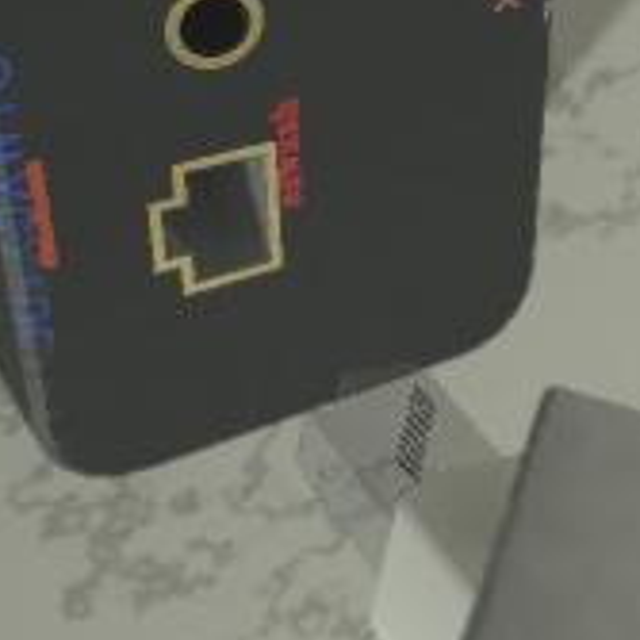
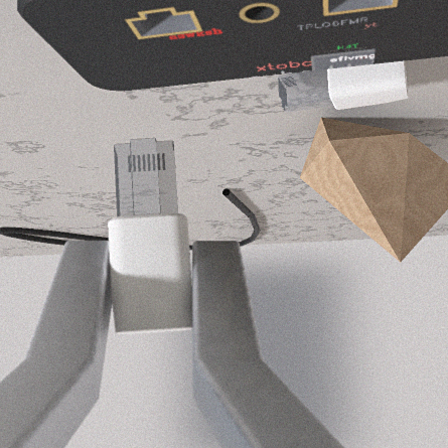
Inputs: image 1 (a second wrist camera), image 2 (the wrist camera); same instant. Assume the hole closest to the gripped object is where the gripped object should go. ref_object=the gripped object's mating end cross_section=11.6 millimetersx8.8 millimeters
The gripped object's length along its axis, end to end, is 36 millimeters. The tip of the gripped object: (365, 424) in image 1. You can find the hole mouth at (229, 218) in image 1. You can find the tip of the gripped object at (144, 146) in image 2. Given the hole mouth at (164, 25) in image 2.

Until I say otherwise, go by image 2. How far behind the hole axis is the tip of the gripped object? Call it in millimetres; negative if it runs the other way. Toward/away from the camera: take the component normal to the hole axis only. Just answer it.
1.4

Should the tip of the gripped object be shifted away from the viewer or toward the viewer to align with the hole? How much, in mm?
1.4 mm toward

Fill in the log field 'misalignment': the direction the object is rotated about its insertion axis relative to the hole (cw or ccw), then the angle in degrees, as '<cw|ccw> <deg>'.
cw 13.0

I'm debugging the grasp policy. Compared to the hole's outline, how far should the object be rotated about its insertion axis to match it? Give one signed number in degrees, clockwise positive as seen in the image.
-13.0°

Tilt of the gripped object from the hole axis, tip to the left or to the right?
left

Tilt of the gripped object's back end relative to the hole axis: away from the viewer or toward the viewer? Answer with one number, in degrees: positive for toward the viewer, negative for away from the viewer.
1.6

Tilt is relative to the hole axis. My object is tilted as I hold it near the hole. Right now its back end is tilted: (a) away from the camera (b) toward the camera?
b
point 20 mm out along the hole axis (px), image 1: (332, 347)
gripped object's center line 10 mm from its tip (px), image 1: (424, 499)
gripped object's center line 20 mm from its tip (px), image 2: (150, 246)
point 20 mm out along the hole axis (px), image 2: (165, 119)
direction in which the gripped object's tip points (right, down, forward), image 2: [-0.07, -0.98, 0.19]
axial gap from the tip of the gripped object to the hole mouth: 25.1 mm
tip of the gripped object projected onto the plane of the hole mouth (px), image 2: (143, 28)
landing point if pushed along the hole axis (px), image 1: (234, 258)

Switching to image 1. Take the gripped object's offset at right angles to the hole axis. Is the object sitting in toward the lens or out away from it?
out
